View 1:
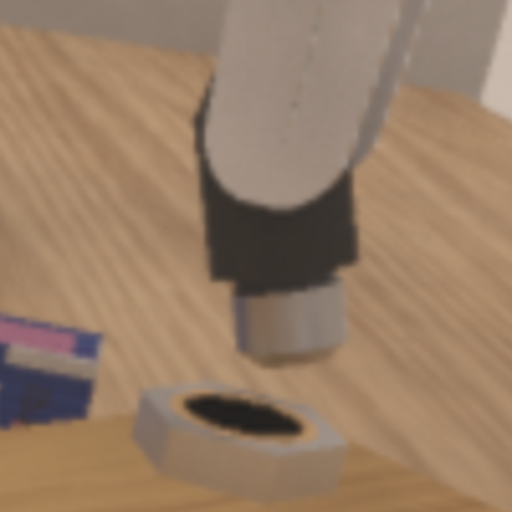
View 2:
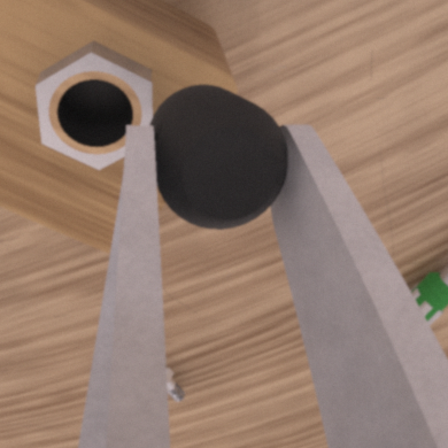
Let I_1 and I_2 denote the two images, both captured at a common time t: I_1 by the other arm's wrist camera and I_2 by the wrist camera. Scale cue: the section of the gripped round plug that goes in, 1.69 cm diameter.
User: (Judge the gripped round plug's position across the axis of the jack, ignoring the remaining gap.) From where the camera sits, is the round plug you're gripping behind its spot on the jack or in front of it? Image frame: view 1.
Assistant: Behind
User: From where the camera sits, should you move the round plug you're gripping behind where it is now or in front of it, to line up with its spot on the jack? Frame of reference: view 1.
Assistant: In front
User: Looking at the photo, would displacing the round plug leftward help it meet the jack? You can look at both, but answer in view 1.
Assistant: Yes
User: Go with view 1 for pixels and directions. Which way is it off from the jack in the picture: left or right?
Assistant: Right
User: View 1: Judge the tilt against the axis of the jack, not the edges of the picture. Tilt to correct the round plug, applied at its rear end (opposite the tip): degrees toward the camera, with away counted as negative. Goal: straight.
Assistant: 5°
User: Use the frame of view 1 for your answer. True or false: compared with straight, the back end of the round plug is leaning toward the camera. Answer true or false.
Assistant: false
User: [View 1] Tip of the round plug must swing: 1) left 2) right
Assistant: 1
